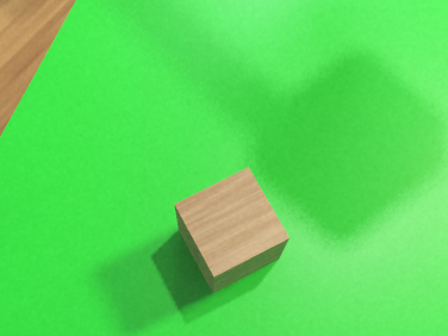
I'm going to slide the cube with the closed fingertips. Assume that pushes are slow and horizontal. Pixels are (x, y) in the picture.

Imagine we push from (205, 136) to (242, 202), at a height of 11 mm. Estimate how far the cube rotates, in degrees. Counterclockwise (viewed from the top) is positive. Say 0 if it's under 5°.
-31
